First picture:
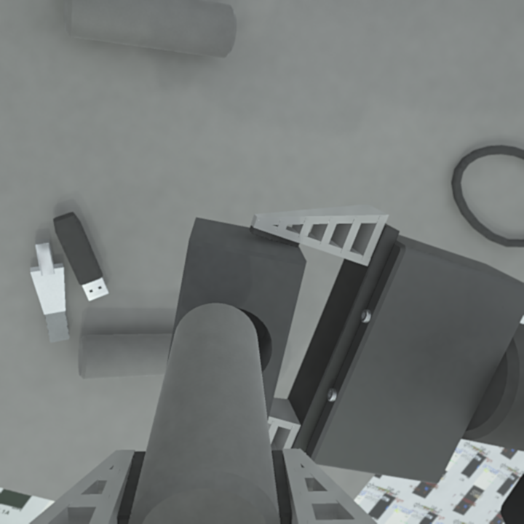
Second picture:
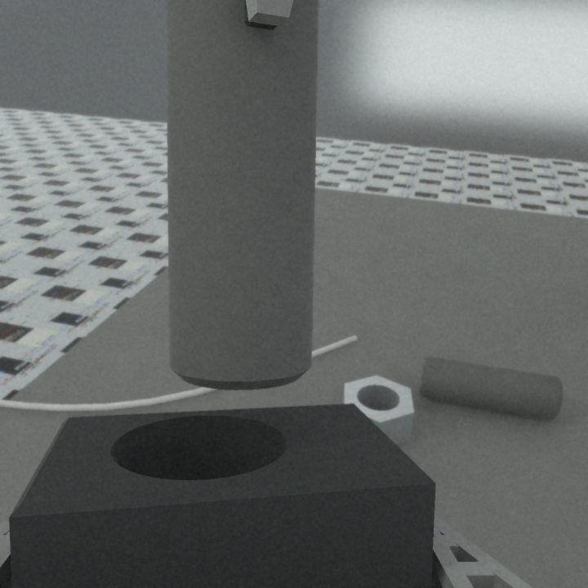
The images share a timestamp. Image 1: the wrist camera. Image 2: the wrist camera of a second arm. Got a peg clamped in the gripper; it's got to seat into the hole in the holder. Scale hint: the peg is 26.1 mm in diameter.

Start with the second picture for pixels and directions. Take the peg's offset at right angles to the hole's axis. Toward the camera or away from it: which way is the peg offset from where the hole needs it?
Away
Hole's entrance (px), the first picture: (228, 348)
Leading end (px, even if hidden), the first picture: (216, 339)
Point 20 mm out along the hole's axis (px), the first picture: (228, 377)
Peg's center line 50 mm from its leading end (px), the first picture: (210, 434)
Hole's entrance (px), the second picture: (201, 443)
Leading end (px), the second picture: (241, 373)
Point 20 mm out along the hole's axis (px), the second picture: (200, 330)
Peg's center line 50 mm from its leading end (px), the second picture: (242, 95)
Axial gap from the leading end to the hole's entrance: 10.8 mm
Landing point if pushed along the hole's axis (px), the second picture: (241, 430)
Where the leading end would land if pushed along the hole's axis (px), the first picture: (216, 325)
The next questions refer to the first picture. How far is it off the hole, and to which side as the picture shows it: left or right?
4.1 mm to the left
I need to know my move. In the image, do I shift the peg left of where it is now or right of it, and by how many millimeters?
Right of it, 4.1 mm
